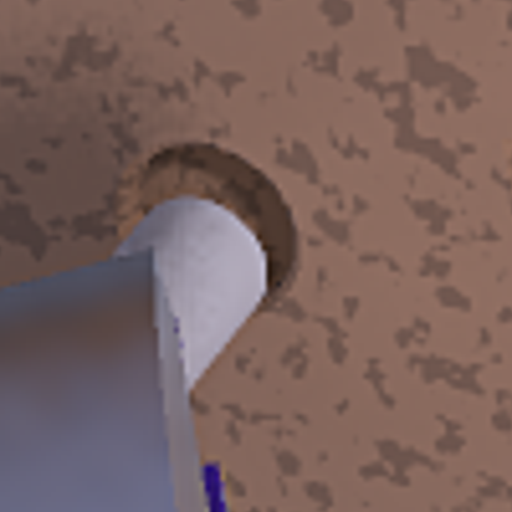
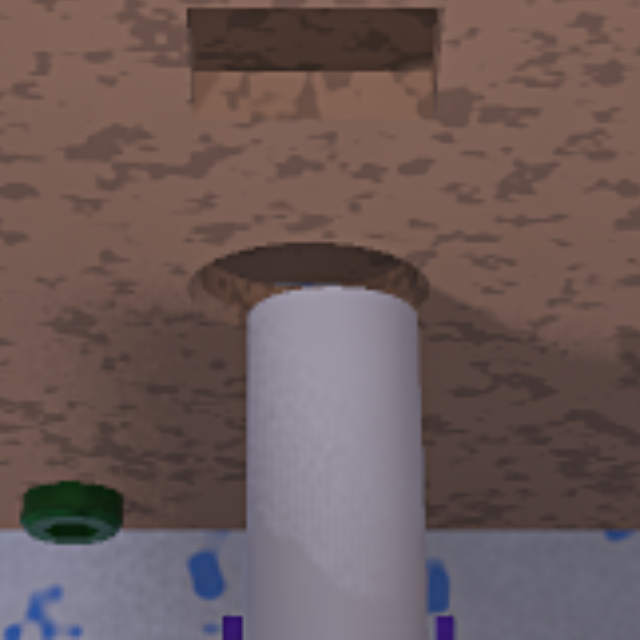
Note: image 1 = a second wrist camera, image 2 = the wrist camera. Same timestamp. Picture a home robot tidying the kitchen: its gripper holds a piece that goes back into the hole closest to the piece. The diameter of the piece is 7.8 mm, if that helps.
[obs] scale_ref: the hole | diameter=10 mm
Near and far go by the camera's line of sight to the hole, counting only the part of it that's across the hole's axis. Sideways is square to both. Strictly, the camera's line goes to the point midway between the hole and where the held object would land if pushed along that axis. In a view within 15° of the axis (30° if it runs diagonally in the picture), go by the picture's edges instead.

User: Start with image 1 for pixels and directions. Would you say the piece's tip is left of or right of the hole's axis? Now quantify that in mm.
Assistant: right, 0.8 mm
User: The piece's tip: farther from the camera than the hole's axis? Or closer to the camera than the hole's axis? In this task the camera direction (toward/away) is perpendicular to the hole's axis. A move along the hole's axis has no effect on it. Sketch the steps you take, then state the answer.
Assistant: Image 1: tip at [201, 260], hole at [206, 231]
Image 2: tip at [332, 319], hole at [308, 290]
Let g be the gap along the axis, d the offset away from image 1's camera, and s the offset to the right in image 1
s ≈ 0.8 mm
In image 1 it looks 1.4 mm out along the axis: 0.64 g + 0.77 d = 1.4
In image 2 it looks 1.3 mm out along the axis: 0.94 g + 0.27 d - 0.23 s = 1.3
Solving: g = 1.4 mm, d = 0.7 mm
Answer: farther
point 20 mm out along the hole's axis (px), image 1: [42, 425]
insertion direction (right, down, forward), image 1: [0.46, -0.57, 0.68]
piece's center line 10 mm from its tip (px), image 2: [335, 554]
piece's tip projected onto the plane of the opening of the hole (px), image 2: [332, 289]
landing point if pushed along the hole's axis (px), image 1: [212, 248]
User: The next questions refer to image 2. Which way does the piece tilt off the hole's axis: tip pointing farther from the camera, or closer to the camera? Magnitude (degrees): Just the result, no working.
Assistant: 0°
